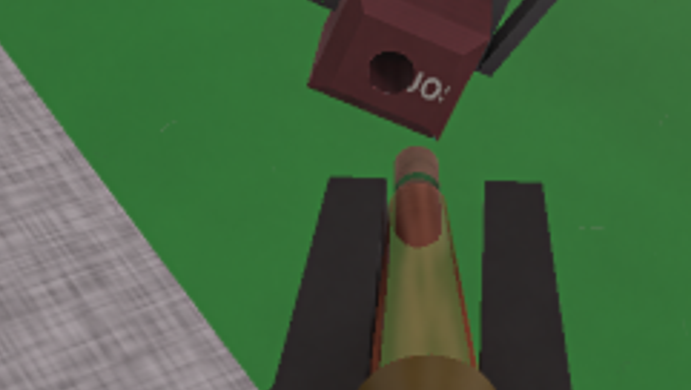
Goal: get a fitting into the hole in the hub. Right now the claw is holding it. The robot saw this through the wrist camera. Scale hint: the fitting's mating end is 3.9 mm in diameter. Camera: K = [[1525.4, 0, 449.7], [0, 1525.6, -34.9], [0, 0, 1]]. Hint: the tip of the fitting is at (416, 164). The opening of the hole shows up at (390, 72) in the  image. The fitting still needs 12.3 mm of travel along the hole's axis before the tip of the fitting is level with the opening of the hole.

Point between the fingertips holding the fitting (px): (436, 218)
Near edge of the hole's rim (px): (393, 52)
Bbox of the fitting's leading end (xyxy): [394, 144, 438, 183]
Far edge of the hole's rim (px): (388, 93)
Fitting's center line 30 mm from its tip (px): (424, 384)
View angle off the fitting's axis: 31 degrees
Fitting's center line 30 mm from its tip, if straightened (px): (391, 376)
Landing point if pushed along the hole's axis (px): (423, 100)
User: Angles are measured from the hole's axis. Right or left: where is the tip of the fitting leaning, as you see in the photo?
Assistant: left
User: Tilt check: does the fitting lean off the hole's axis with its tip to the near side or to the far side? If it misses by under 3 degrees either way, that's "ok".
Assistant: ok
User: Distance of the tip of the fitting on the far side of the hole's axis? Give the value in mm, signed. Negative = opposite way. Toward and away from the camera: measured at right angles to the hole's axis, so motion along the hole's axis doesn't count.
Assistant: +2.4
